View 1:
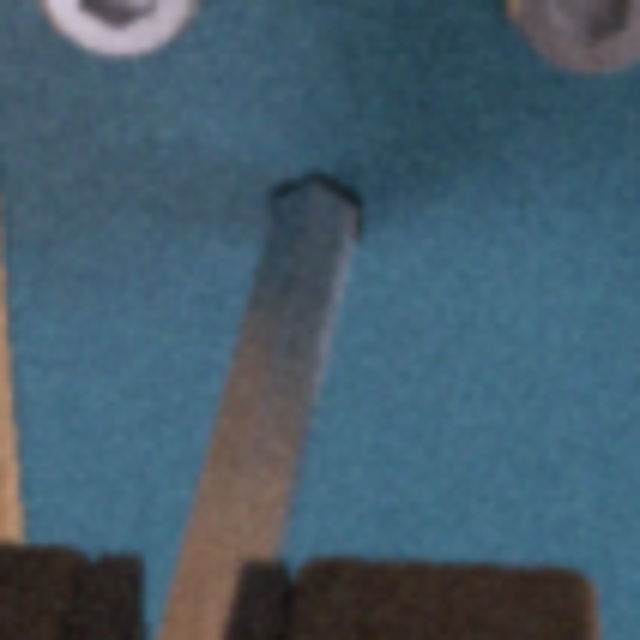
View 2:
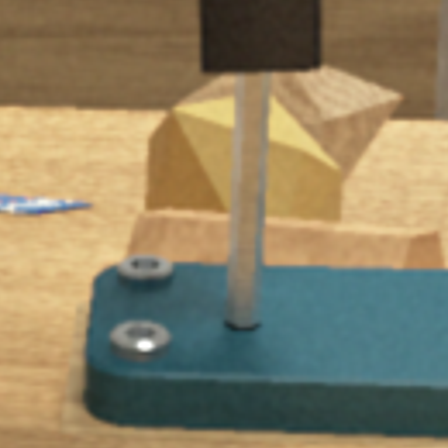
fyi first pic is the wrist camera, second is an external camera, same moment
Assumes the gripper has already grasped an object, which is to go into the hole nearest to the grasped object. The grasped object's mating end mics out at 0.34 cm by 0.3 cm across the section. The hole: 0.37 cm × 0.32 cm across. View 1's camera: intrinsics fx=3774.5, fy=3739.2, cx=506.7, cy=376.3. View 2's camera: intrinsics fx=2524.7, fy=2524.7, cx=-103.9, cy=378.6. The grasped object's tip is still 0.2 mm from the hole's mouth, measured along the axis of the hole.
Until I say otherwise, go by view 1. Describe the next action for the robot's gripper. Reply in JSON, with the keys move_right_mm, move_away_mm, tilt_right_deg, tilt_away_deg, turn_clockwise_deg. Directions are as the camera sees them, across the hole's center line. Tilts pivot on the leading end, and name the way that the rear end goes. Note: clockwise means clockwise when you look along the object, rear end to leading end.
{"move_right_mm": 0.0, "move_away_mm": -0.1, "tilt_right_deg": 0, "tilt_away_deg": 0, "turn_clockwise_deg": 0}
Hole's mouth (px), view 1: (316, 215)
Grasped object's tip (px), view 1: (315, 219)
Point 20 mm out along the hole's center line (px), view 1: (245, 504)
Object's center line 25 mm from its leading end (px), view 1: (223, 592)
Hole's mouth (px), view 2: (242, 323)
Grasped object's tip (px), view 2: (242, 322)
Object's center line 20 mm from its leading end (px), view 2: (250, 135)
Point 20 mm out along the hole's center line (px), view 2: (250, 136)
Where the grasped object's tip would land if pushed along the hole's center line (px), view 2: (242, 323)
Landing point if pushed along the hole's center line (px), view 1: (315, 217)

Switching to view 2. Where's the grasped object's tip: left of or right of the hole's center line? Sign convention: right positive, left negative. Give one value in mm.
0.1

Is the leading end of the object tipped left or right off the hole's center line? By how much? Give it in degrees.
0.0°

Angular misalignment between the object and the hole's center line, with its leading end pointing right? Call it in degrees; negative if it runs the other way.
0.0
